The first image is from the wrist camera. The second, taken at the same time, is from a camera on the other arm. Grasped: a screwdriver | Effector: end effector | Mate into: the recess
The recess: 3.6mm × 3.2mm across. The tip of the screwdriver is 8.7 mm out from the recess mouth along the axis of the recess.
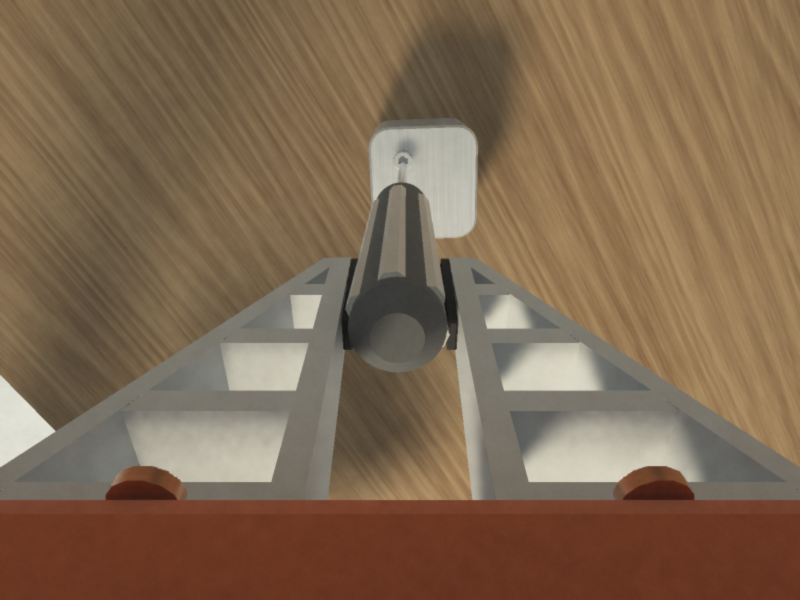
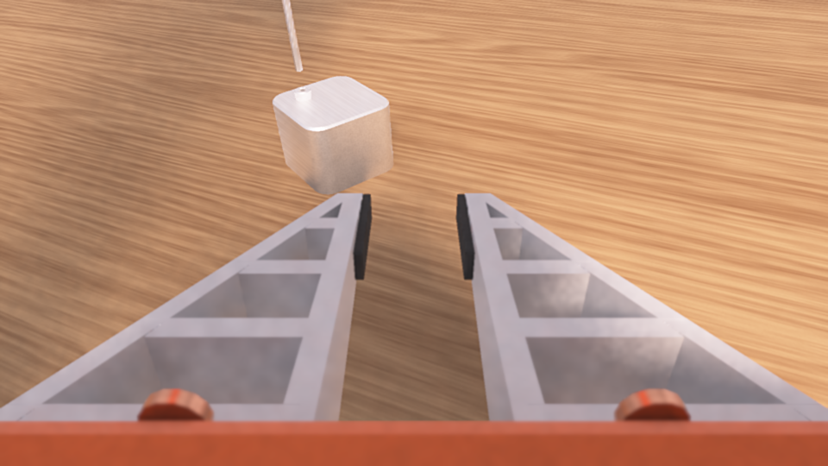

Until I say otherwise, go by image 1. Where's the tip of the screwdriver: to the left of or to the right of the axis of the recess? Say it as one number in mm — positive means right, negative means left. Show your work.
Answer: Leading end at [403, 166], recess at [402, 161]
Gap along the axis ≈ 8.7 mm
Pushed straight in, it lands at [402, 162]
Its miss has a component of 0.1 px left
Scale that way ≈ 2.76 px/mm
Offset = 0.1 / 2.76 = 0.0 mm
Final answer: 0.0

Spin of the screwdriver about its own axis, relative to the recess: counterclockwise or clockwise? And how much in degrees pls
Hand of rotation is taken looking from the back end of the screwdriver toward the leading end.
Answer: Hard to tell from this view: probably between 11° clockwise and 16° counterclockwise. A closer look or another angle would help.

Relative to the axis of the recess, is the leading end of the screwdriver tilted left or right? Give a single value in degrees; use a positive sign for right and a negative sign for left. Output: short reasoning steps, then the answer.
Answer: Leading end at [403, 166]
50 mm back along its center line: [402, 196]
If it were straight, that would be at [403, 196]
The difference has a component of 1.9 px left
At about 3.75 px/mm, that's 1.9 / 3.75 = 0.5 mm
Its back end leans asin(0.5 / 50) = 1° that way, so its leading end points right
Final answer: +1

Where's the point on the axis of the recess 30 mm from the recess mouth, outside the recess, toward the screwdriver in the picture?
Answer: [403, 175]

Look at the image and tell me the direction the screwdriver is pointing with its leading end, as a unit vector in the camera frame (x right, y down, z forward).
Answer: [0.01, -0.38, 0.93]

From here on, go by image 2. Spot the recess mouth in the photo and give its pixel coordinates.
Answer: [302, 89]

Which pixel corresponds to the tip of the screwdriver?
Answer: [299, 70]

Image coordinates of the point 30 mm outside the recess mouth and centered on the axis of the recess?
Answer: [289, 18]

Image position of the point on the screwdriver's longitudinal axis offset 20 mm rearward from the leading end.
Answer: [289, 21]

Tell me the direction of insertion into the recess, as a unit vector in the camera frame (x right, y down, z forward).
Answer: [0.04, 0.77, 0.63]

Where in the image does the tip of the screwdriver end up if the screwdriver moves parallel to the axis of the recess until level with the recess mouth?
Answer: [302, 90]
